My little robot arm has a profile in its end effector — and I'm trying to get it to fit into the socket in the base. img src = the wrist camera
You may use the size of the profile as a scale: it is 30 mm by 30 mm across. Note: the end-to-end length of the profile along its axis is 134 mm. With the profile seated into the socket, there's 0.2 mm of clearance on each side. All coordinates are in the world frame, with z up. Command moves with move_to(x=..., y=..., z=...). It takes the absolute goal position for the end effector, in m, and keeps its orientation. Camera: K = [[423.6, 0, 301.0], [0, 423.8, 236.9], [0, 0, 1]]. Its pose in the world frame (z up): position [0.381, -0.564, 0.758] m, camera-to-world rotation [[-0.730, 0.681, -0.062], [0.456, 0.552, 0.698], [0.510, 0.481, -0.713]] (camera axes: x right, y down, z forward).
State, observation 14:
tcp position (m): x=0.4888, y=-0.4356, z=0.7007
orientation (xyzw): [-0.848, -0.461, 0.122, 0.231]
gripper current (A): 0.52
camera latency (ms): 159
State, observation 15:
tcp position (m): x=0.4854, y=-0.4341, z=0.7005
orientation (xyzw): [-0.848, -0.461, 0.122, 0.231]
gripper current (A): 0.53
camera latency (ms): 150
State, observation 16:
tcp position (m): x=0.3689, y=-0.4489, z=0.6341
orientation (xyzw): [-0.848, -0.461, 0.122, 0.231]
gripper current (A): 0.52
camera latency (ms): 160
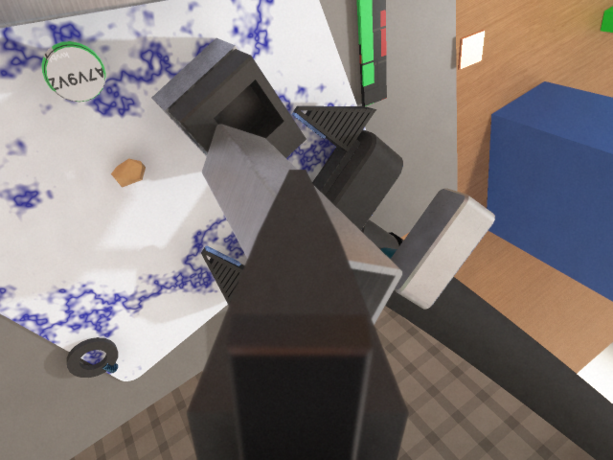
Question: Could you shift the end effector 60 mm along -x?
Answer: move_to(x=0.3089, y=-0.4489, z=0.6341)
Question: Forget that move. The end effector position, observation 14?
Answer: x=0.4888, y=-0.4356, z=0.7007
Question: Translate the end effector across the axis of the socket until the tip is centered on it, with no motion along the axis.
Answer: move_to(x=0.3488, y=-0.4568, z=0.6341)
